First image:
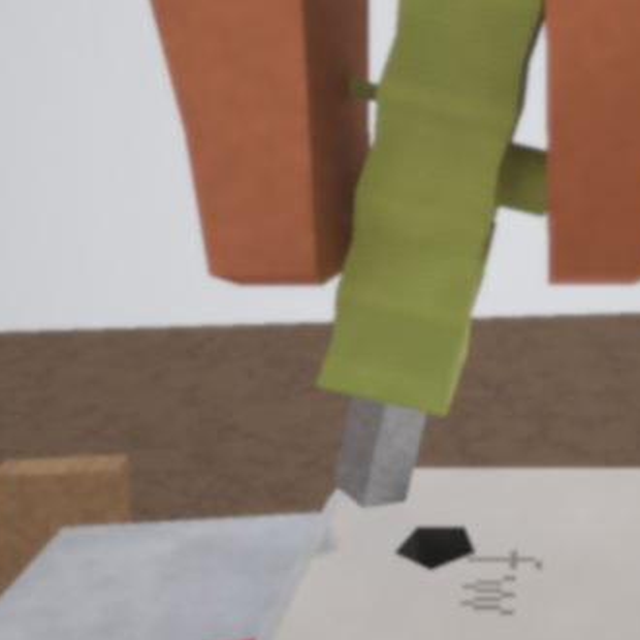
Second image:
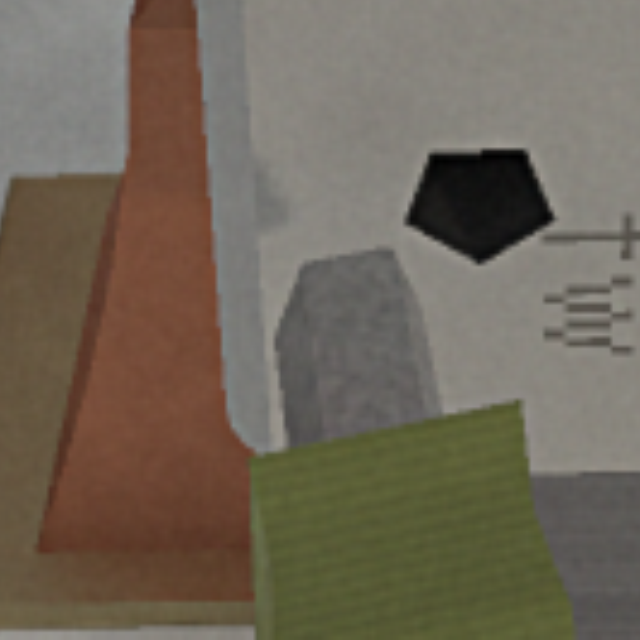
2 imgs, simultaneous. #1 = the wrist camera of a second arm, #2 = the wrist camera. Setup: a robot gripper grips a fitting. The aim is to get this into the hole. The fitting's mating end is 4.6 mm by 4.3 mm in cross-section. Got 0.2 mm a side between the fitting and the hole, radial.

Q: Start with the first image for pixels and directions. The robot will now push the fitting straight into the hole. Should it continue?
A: Not yet. Tilt the fitting's rear end 13 deg to the left and 5 deg away from the viewer, pivoting on its tip. Shift the fitting 3.8 mm to the right and 0.8 mm toward the viewer. Then slide it straight in.
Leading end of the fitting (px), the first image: [372, 487]
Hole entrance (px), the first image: [436, 545]
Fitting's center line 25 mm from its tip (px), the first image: [460, 90]
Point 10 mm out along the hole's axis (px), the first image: [434, 389]
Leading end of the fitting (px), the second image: [347, 299]
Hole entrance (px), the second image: [479, 202]
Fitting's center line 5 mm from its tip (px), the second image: [371, 449]
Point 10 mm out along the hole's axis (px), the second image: [466, 488]
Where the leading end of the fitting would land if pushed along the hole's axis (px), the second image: [358, 202]
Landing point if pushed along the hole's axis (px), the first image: [373, 544]
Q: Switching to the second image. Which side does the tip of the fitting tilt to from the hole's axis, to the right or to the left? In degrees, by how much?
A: Left, 14 deg
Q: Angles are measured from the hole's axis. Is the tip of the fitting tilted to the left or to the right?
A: The tip is tilted to the left.
